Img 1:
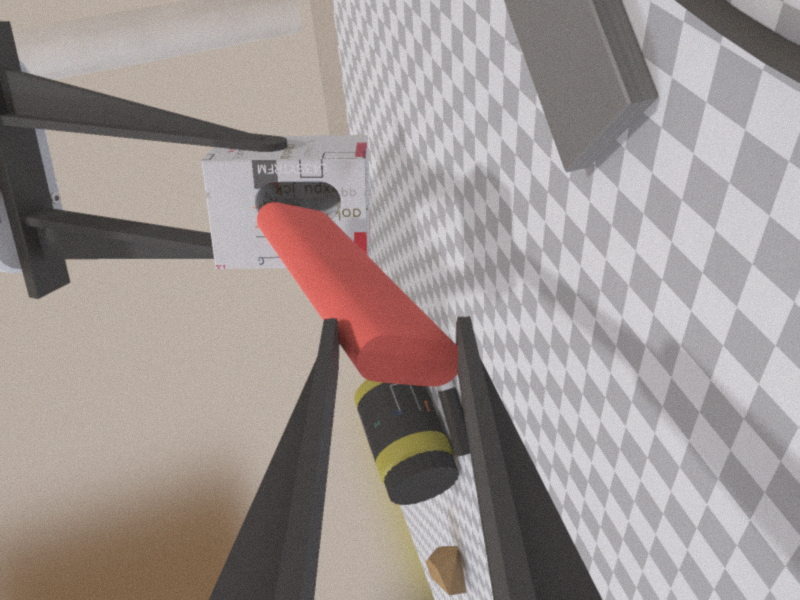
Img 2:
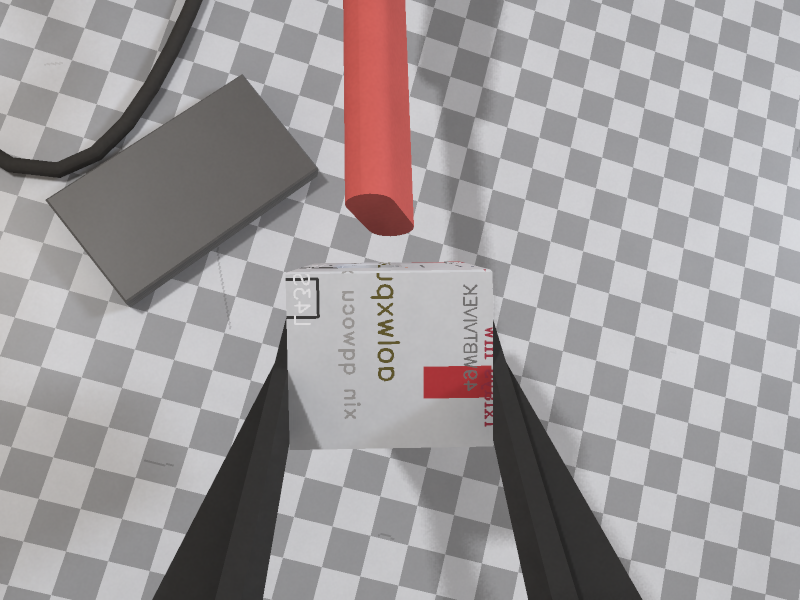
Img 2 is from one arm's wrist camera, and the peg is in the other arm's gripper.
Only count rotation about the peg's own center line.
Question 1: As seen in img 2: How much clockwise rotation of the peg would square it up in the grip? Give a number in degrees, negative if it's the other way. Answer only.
19

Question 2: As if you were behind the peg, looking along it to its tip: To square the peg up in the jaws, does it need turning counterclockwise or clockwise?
counterclockwise
